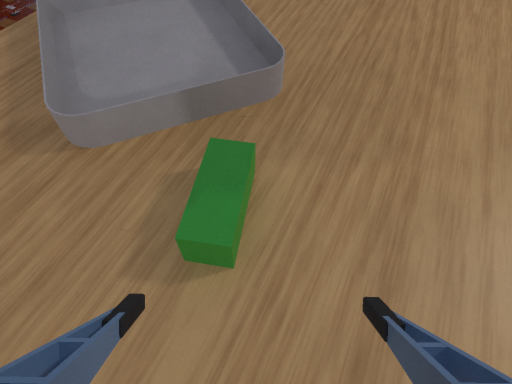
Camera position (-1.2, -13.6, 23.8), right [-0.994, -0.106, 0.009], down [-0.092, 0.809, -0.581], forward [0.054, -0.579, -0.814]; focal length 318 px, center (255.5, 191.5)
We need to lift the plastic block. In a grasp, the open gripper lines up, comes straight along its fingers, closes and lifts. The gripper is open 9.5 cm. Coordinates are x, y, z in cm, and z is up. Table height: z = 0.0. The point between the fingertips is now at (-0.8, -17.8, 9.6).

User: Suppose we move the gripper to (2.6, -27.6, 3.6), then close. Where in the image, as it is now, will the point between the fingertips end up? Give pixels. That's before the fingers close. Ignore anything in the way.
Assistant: (223, 193)

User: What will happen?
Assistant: It's held firmly, and lifts cleanly.

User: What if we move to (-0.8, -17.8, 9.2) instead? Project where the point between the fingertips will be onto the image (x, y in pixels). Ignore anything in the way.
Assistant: (253, 305)

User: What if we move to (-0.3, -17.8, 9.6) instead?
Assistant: (243, 301)

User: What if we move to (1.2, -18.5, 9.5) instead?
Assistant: (213, 282)

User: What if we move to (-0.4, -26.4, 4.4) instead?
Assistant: (261, 204)
